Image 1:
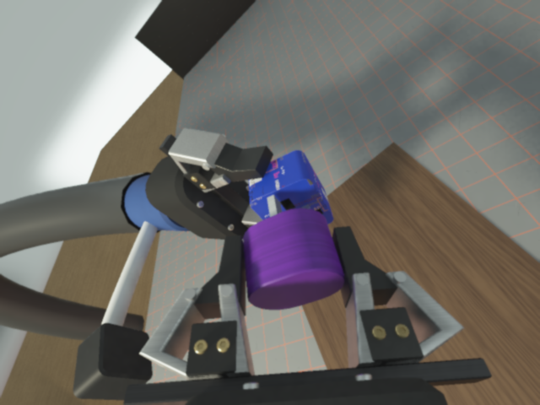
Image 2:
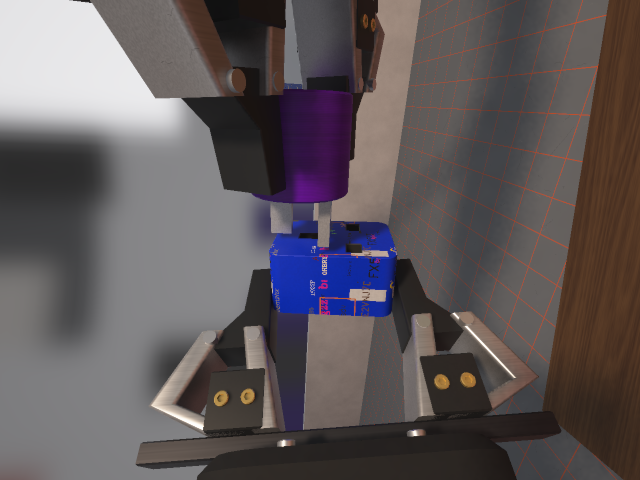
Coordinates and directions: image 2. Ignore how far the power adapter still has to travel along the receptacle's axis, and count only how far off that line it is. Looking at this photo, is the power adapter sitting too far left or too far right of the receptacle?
It's sitting too far left.
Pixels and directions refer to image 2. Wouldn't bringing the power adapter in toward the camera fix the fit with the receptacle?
No
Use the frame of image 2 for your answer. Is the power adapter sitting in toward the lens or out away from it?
in
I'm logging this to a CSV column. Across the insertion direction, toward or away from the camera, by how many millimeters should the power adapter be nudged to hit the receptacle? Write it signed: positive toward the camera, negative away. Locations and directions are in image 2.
-3
